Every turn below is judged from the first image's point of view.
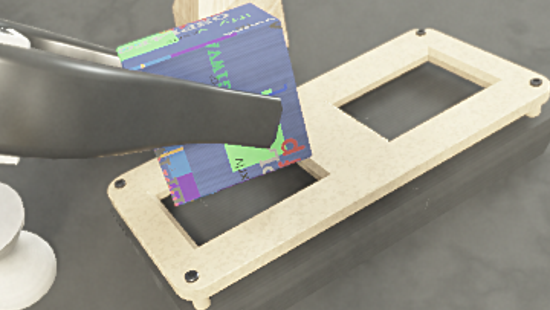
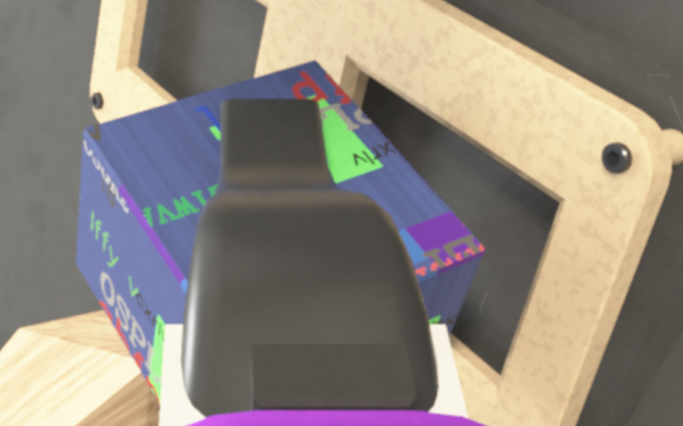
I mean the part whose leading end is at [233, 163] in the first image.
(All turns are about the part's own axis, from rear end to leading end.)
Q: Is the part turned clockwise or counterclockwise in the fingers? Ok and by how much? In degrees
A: 13 degrees clockwise
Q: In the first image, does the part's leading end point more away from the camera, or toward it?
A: away
